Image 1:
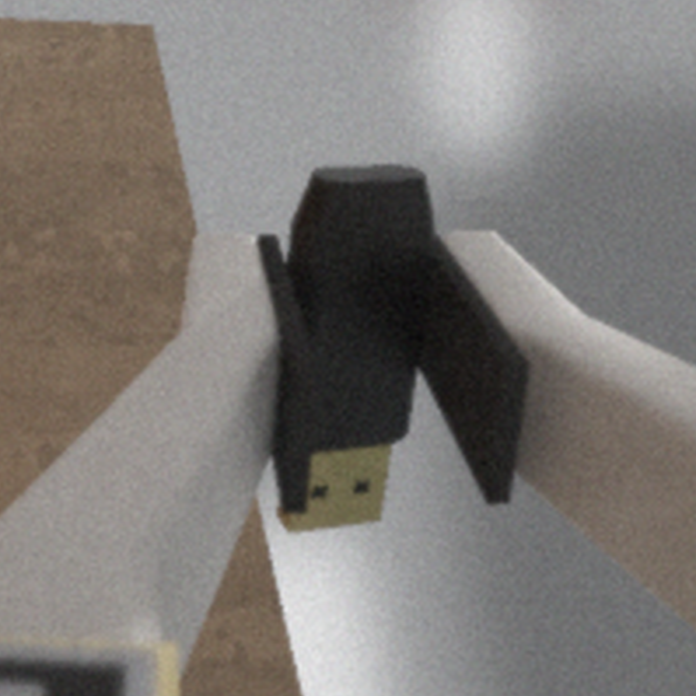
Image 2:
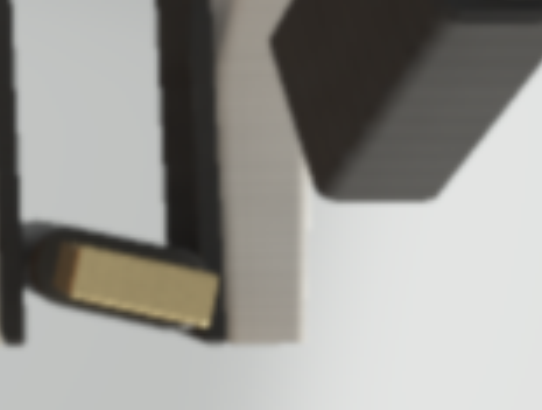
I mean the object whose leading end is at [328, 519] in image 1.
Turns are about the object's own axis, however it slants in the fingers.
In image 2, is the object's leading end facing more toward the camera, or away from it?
Toward
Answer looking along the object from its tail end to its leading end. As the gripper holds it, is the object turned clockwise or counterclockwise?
Counterclockwise
